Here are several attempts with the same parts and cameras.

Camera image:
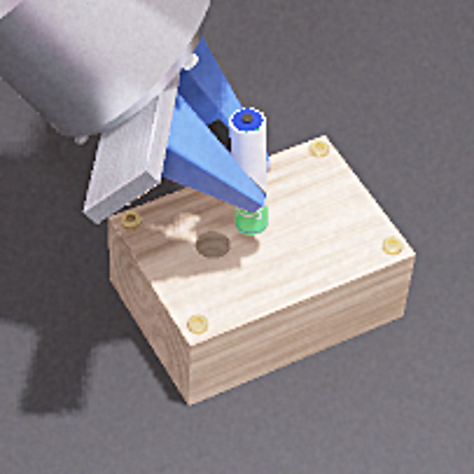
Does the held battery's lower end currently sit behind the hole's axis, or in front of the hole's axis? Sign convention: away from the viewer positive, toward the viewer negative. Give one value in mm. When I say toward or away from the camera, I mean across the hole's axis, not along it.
-0.6
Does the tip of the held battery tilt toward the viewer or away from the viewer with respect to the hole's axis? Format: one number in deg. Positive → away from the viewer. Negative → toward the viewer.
-3
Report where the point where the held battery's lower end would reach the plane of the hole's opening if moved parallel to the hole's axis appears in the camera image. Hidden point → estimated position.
[250, 248]

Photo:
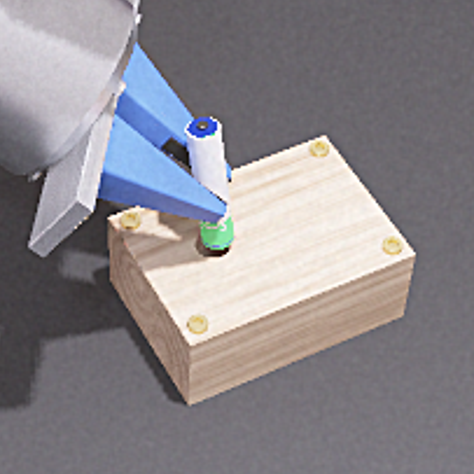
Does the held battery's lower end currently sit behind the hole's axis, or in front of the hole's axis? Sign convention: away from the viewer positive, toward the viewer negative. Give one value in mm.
-0.3
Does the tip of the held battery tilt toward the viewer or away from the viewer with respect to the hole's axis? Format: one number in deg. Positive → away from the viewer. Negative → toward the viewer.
-9
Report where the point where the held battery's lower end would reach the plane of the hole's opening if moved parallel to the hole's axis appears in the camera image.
[218, 245]

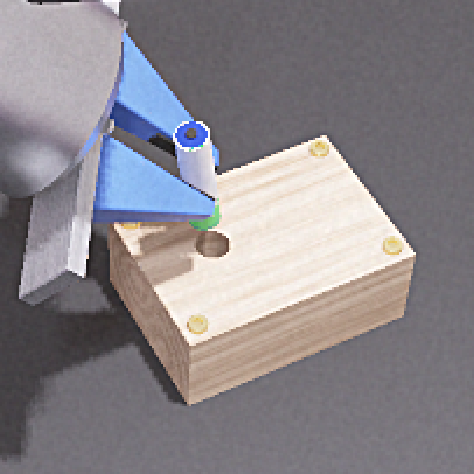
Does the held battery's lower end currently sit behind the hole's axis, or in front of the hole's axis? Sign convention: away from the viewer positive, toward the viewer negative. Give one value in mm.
+0.2
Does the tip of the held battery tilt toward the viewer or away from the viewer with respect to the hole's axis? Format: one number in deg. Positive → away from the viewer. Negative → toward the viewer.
+8
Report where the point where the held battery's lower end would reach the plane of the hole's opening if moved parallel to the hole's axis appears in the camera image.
[203, 243]

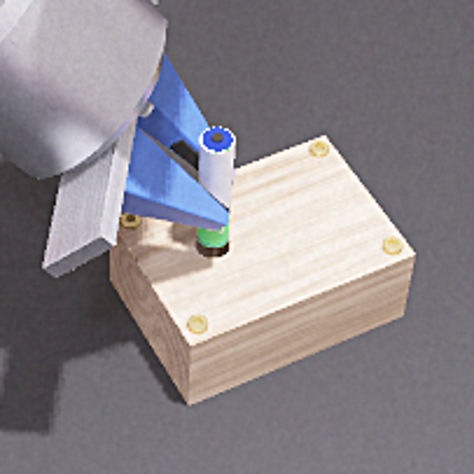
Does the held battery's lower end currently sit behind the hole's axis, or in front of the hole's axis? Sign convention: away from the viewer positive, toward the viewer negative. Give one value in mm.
0.0
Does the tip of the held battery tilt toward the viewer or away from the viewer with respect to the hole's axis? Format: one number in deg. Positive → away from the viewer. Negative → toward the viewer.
0
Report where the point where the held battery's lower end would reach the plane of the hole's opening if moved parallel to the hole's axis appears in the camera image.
[212, 244]

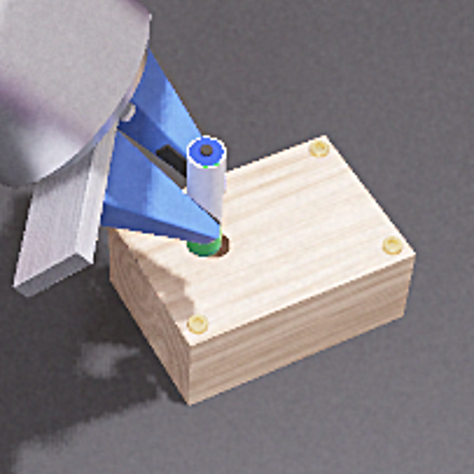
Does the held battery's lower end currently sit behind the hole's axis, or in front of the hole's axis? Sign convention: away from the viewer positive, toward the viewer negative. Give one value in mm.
-28.2
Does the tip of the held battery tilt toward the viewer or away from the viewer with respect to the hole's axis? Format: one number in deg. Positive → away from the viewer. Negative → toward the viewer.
+6
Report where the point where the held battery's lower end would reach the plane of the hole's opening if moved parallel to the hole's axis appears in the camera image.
[200, 314]
